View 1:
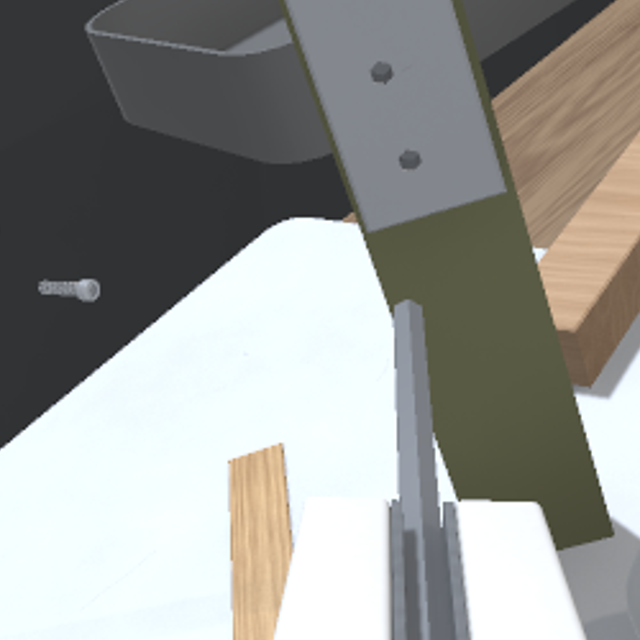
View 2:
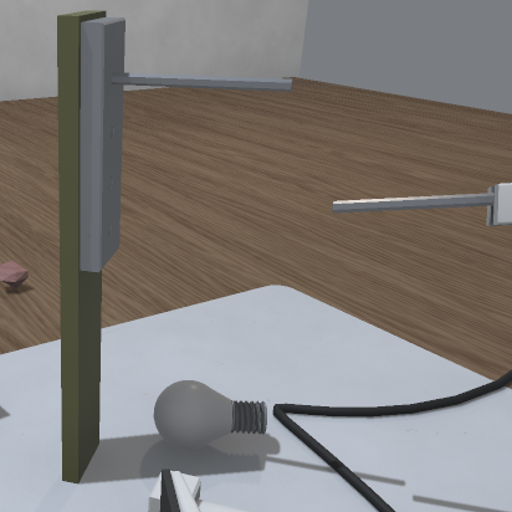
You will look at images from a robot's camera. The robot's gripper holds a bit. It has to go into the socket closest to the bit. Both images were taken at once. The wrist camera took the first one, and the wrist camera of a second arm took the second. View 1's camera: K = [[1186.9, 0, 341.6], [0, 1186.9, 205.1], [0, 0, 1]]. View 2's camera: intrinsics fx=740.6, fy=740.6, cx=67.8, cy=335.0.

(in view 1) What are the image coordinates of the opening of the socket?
(381, 73)

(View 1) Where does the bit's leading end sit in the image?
(407, 312)

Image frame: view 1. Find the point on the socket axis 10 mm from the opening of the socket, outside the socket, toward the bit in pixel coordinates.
(385, 95)

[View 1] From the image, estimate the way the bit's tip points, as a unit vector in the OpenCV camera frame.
[0.03, -0.32, 0.95]

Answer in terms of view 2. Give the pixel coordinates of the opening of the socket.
(111, 182)

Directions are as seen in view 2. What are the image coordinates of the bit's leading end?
(332, 207)

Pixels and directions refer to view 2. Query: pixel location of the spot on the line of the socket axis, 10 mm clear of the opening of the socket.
(140, 185)

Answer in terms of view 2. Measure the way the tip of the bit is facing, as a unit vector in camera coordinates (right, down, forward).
[-0.93, -0.01, 0.36]

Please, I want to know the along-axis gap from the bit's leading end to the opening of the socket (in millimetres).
70.8

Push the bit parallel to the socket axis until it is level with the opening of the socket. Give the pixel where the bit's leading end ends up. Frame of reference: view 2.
(109, 188)

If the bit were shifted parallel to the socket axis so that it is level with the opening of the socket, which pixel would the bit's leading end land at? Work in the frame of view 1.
(375, 84)

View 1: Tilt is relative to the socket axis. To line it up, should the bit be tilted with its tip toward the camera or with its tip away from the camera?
Tilt it 8.2° with its tip toward the camera.

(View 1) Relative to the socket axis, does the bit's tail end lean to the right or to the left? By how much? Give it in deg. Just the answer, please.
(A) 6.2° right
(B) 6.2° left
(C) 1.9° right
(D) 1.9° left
D

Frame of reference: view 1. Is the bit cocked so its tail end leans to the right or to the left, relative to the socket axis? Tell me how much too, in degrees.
1.9° left

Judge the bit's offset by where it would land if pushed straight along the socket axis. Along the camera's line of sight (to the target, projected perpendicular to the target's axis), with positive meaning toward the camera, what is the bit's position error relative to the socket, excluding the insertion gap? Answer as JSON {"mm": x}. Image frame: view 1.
{"mm": -1.8}

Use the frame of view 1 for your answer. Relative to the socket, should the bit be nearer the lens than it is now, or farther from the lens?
Nearer

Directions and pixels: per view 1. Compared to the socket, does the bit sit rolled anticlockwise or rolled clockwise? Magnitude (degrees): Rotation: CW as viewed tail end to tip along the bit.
18.6° clockwise

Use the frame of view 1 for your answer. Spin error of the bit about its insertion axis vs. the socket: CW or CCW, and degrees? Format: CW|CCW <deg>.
CW 18.6

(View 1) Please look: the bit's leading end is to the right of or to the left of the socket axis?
left

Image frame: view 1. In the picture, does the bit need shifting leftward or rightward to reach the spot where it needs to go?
It needs shifting rightward.
